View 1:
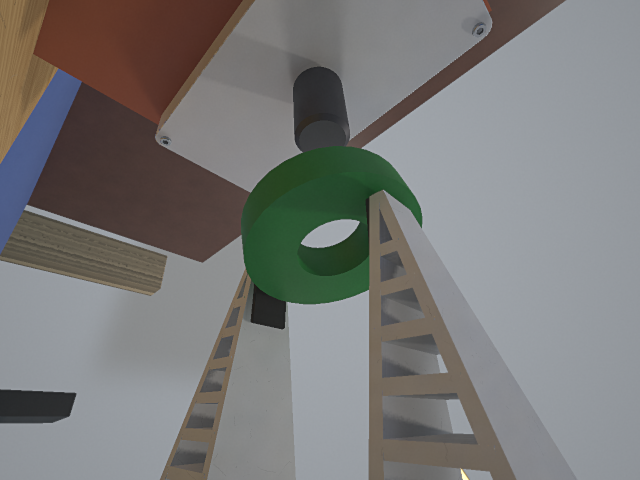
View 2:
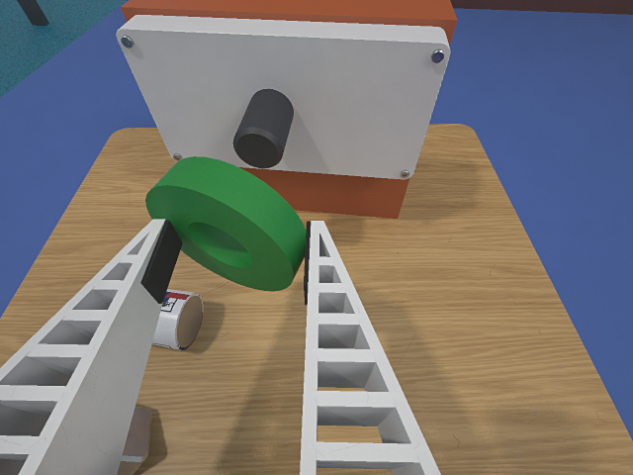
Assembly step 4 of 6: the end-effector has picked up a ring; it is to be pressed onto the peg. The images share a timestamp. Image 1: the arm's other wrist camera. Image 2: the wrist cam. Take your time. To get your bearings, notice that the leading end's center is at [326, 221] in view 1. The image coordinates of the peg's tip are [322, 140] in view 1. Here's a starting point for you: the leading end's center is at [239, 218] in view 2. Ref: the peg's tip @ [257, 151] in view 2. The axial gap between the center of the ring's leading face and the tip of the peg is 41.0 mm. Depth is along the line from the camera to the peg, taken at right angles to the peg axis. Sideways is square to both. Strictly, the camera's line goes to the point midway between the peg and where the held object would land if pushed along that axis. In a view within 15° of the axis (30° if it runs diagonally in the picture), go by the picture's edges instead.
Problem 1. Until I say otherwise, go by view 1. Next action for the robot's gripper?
Swing the ring's back end 11 degrees to the left and 12 degrees away from the viewer, pivoting on its leading end. Shift the ring 2 mm to the right and 2 mm toward the viewer. Then push it straight on.

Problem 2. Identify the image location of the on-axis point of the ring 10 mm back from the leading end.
[333, 241]

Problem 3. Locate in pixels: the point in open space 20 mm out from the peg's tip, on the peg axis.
[326, 175]

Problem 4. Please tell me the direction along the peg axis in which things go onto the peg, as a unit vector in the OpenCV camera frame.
[-0.06, -0.84, 0.54]

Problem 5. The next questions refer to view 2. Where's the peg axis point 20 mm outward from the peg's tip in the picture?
[246, 181]

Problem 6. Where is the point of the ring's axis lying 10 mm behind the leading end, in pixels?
[225, 237]

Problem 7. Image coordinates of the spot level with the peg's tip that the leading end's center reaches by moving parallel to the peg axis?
[261, 151]

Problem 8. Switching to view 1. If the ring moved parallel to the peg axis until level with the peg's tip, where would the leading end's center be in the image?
[319, 143]
